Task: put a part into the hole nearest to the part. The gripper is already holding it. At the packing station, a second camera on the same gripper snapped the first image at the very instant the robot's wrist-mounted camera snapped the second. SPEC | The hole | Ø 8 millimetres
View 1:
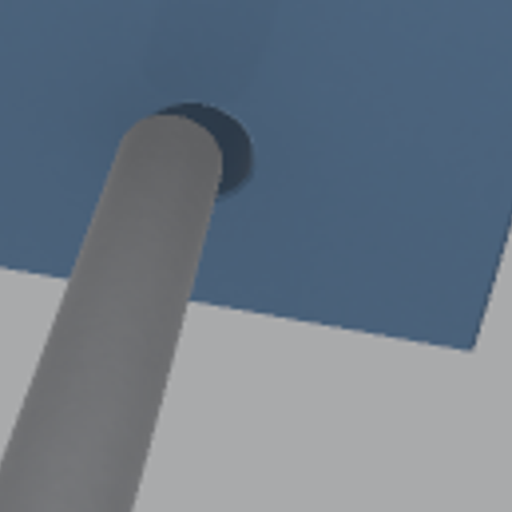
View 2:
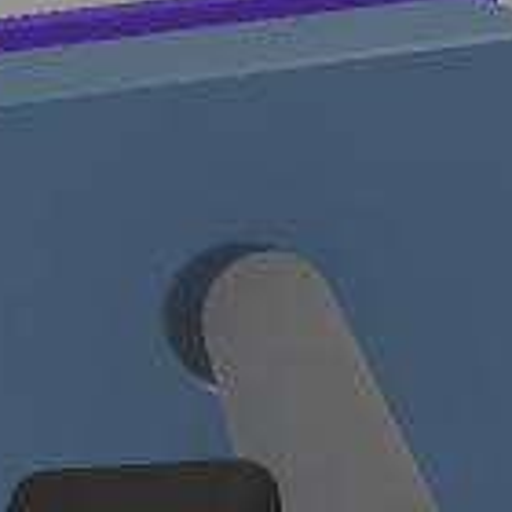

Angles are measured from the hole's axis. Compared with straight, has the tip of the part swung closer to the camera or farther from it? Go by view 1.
farther
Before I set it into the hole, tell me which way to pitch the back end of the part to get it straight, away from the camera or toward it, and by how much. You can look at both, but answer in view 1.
Away from the camera by 3°
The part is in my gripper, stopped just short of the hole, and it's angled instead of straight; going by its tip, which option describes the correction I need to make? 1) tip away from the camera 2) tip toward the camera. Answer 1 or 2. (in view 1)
2
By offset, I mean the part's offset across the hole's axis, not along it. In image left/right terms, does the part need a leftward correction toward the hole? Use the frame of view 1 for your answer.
No
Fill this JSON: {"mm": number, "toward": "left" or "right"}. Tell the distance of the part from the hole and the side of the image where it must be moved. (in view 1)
{"mm": 1.6, "toward": "right"}
